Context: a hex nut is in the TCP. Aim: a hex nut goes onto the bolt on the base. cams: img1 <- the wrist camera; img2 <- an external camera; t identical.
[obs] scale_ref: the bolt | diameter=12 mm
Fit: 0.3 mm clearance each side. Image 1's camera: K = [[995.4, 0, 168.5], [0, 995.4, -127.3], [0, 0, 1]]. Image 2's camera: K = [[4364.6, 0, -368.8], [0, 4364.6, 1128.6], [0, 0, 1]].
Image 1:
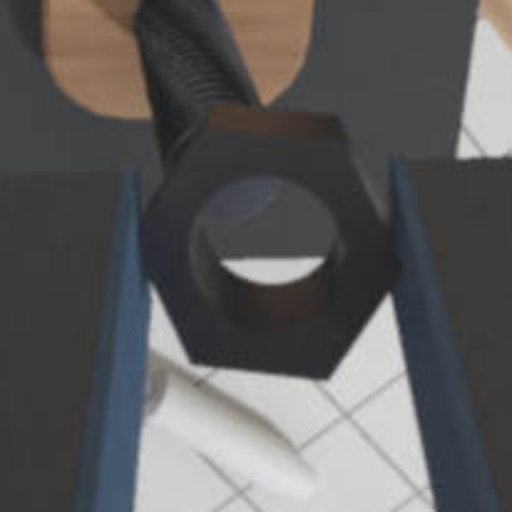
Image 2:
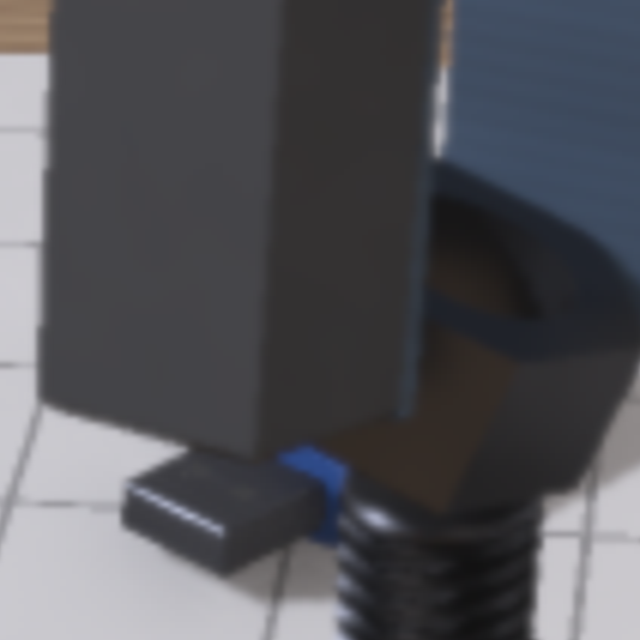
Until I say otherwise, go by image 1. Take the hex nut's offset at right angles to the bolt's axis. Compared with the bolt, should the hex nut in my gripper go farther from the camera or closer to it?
It should go closer to the camera.

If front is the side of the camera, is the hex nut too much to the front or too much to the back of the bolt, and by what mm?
Too much to the back, 2.0 mm.

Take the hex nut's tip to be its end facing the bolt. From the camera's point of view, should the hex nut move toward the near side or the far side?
Toward the near side.

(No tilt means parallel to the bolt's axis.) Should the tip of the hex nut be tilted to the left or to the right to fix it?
The tip should be tilted to the left.

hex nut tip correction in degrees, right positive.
-8

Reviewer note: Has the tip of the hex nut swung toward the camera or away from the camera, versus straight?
The tip has swung 19° away from the camera.

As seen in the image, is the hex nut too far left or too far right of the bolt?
Too far right

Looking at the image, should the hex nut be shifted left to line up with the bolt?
Yes
